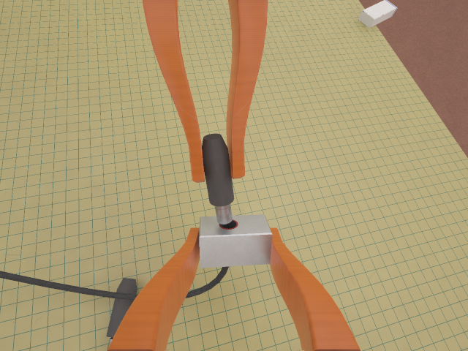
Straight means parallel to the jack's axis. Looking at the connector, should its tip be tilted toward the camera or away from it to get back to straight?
toward
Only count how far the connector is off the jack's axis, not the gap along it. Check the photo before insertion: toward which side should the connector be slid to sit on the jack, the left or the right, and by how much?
The right, 2 mm
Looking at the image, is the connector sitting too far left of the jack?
Yes
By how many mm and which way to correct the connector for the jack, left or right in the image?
2 mm right
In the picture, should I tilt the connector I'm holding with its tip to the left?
Yes
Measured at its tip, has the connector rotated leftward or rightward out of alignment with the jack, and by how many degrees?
Rightward, 7°
